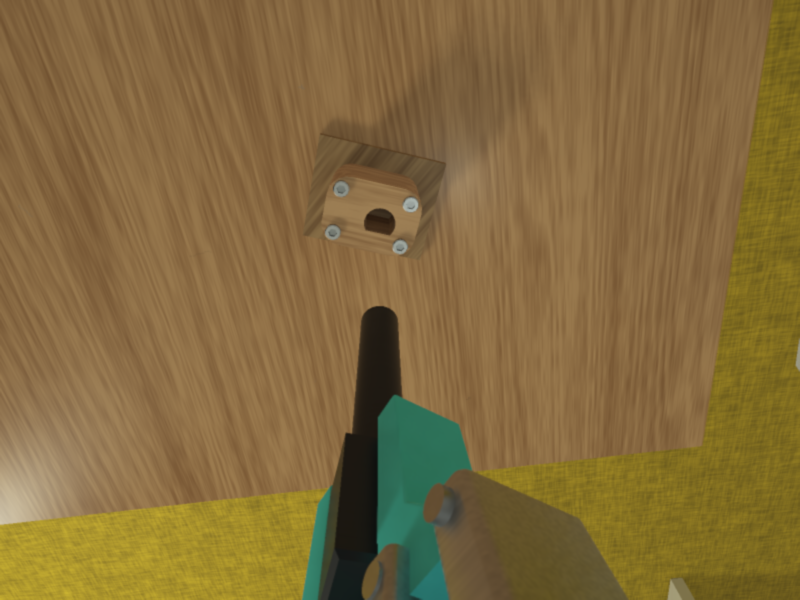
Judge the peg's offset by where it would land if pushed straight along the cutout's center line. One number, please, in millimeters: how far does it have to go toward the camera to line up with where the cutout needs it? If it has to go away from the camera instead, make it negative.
+12.5 mm
